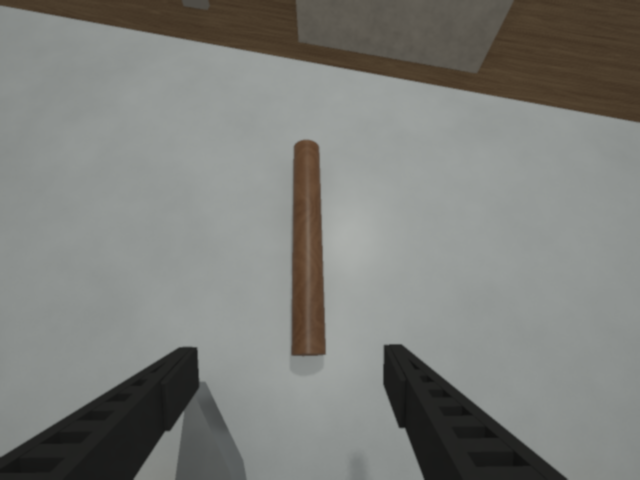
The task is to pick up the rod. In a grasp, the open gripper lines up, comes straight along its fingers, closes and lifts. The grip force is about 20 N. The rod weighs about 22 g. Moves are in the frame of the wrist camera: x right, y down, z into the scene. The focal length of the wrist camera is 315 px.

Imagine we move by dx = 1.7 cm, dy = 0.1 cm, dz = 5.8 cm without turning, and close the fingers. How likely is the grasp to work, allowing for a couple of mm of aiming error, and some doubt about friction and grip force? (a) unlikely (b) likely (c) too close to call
c
